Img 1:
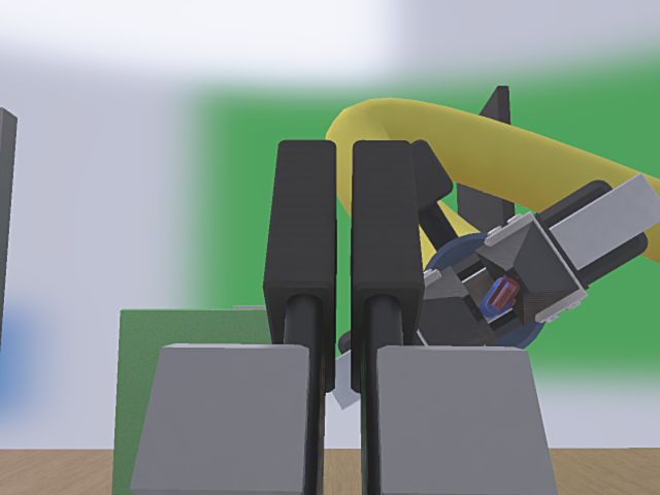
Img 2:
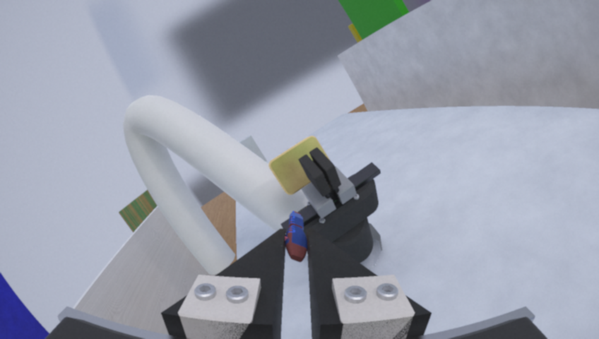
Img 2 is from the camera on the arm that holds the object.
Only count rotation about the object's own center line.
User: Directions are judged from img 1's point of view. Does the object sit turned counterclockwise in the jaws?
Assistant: yes
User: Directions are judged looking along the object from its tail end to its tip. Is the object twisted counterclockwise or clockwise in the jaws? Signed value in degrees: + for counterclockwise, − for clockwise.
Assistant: -24
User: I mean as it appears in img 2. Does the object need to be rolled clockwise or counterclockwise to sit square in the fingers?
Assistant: counterclockwise
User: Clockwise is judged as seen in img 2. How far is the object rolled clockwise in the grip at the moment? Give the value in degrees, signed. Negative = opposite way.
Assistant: 24
